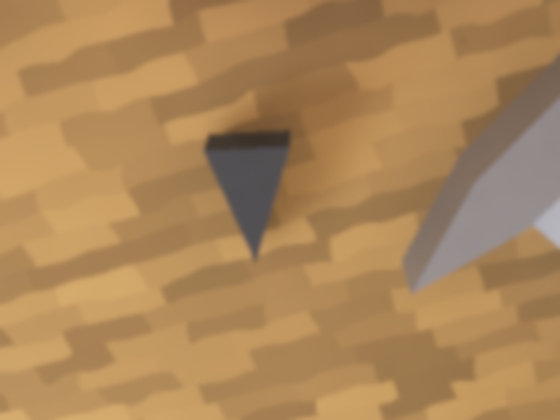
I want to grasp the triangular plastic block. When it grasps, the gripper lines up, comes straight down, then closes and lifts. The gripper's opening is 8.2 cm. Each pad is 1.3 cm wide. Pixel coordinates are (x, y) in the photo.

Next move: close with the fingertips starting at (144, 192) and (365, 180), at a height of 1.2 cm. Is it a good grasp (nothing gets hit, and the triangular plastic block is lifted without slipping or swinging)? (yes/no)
yes
